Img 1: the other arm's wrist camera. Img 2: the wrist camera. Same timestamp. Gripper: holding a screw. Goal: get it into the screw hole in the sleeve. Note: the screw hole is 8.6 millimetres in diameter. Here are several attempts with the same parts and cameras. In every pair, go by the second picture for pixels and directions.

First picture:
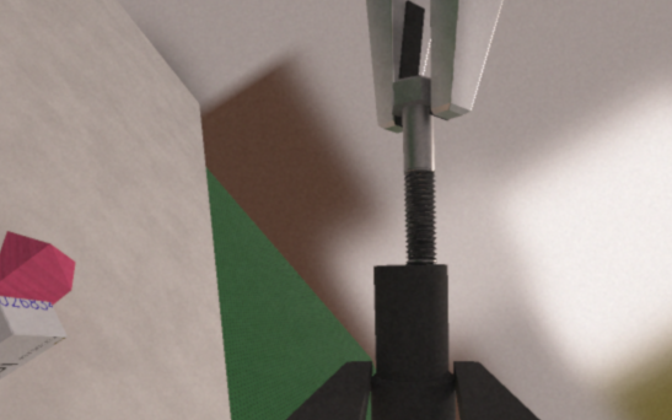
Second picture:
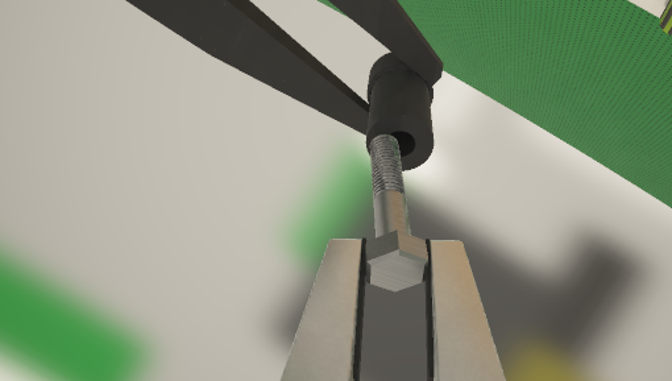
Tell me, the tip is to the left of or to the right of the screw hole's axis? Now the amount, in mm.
Left, 4 mm
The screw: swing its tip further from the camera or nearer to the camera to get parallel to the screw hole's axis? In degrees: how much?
Further, 4 degrees
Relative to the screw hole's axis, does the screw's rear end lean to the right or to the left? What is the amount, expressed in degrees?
Right, 5 degrees

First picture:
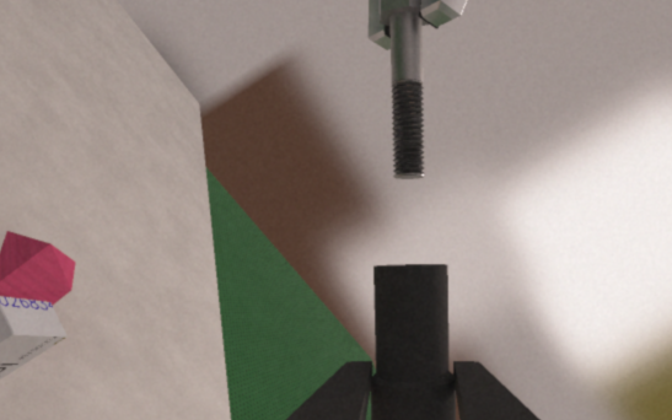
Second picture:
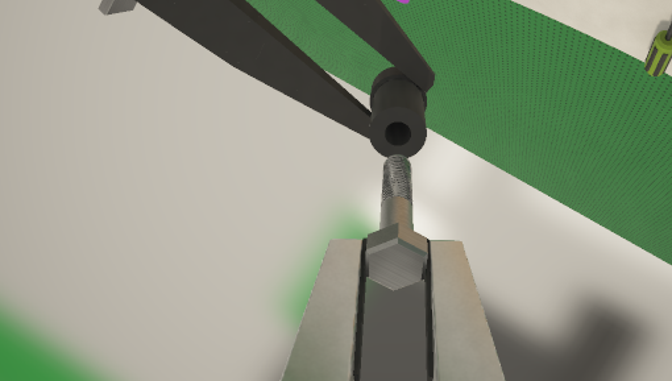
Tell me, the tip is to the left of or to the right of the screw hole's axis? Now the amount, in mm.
0 mm
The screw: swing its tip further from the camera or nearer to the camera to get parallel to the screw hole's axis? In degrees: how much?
0 degrees
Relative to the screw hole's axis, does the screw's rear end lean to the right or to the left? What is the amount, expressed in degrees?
0 degrees

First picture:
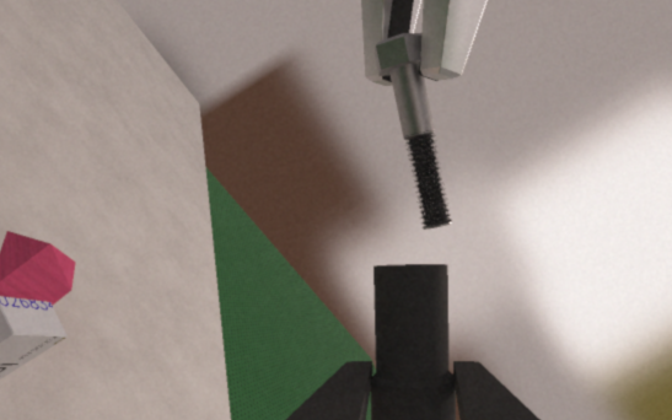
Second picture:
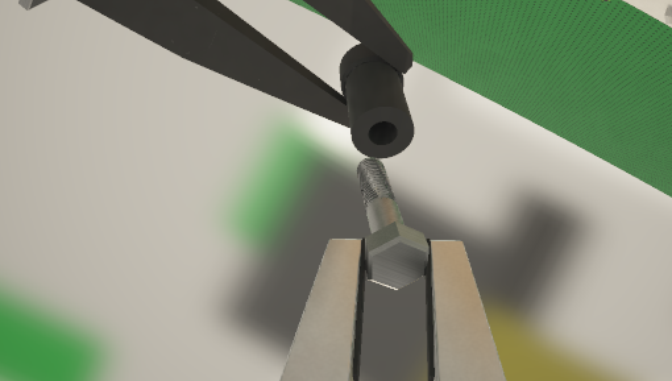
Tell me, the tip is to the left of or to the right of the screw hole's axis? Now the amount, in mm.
Left, 5 mm
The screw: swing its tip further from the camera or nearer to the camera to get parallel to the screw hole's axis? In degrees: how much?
Nearer, 12 degrees
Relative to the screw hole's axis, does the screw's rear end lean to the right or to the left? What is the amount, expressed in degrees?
Right, 4 degrees

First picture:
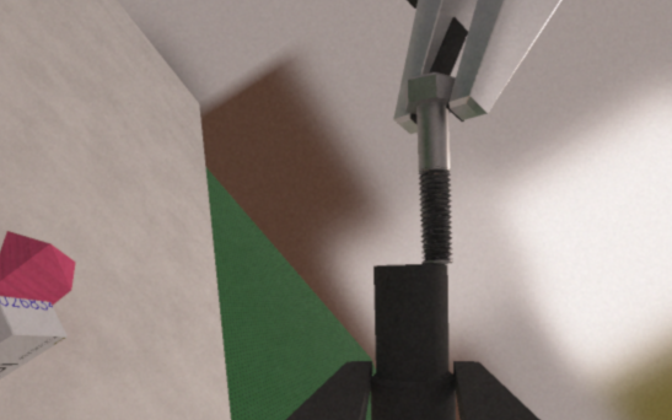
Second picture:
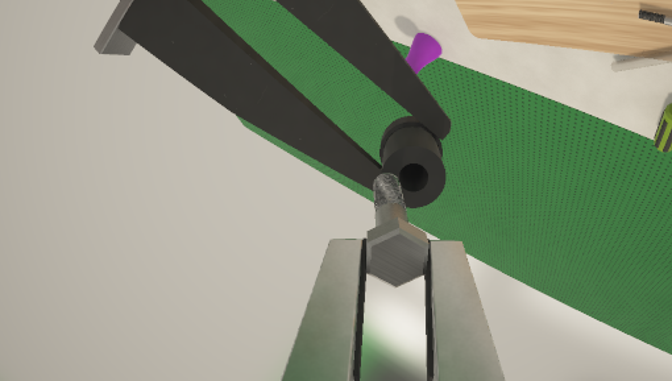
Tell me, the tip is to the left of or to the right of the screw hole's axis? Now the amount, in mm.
Left, 8 mm
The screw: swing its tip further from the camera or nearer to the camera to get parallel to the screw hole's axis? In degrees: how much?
Further, 3 degrees
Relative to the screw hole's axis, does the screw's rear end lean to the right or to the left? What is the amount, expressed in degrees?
Right, 4 degrees

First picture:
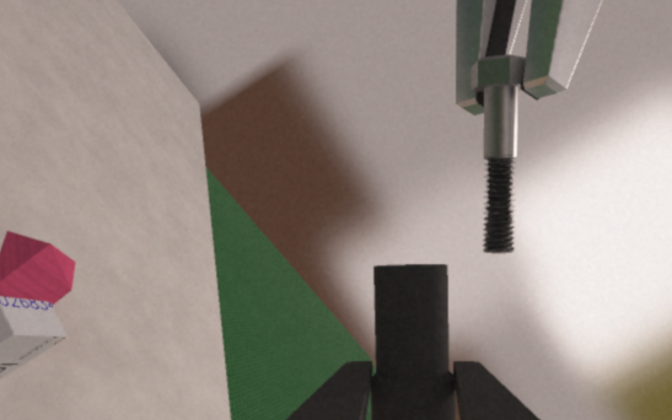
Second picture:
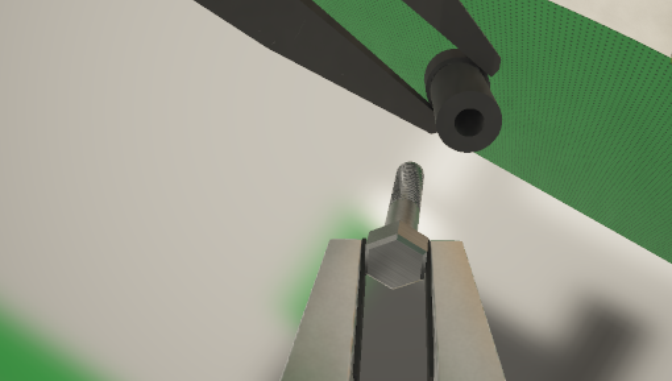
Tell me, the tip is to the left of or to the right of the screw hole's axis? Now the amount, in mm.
Left, 19 mm
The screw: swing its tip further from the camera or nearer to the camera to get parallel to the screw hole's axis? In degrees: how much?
Nearer, 5 degrees
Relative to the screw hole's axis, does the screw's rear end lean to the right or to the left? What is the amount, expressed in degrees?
Left, 4 degrees
